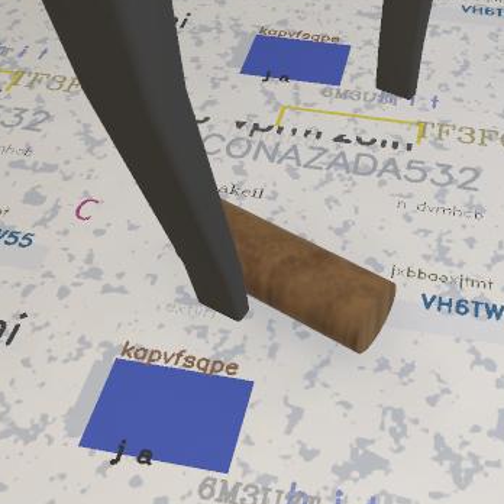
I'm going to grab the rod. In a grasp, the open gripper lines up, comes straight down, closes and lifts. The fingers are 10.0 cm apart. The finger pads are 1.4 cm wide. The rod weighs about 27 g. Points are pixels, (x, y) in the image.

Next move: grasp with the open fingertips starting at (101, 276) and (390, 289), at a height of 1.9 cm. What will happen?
A finger hits the rod on the way in.
